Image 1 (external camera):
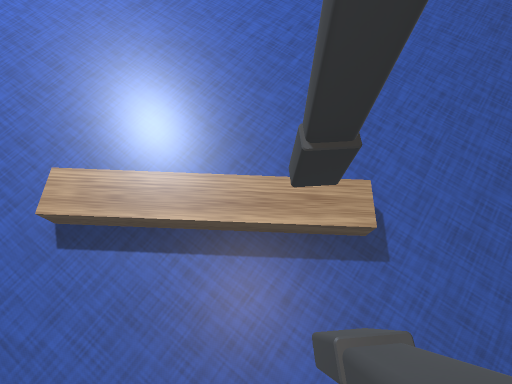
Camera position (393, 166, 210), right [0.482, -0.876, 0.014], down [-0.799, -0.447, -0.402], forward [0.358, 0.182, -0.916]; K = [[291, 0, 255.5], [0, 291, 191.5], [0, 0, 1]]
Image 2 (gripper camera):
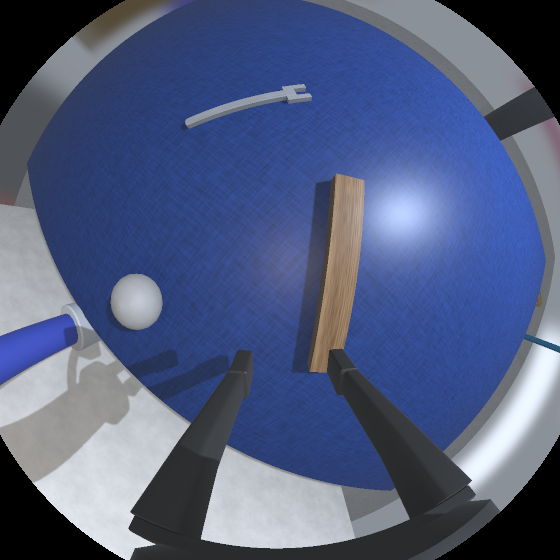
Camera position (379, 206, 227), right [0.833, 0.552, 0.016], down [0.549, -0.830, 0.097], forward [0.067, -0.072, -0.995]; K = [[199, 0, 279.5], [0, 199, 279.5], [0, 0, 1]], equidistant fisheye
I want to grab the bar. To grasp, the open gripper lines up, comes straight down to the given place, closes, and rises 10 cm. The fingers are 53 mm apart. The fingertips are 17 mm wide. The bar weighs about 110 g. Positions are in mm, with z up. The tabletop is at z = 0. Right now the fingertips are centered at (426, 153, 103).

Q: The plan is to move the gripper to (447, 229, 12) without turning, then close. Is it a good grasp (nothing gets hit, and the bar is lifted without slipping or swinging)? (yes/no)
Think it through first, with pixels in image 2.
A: Open fingertips: (315, 277) and (359, 277)
Their height above the table: 12 mm
Way in: clear.
The fingers overlap it by 10 mm from their tips.
Width at the pads: 37 mm
Once gripped, the pads press on it about 5° from head-on.
Weight: about 110 g
Center of mass: (338, 276), 1 mm horizontally from the middle of where it's gripped
The pads can hold that.
Answer: yes

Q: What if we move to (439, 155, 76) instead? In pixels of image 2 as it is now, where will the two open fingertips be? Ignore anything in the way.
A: (270, 352) and (333, 350)

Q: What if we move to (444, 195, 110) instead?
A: (310, 332) and (384, 328)

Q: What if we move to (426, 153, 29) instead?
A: (260, 328) and (311, 328)

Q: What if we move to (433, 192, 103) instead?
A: (293, 323) and (367, 321)

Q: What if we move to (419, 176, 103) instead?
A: (262, 331) and (340, 330)

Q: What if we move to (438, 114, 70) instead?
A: (246, 380) and (304, 381)

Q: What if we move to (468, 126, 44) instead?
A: (279, 372) and (329, 370)
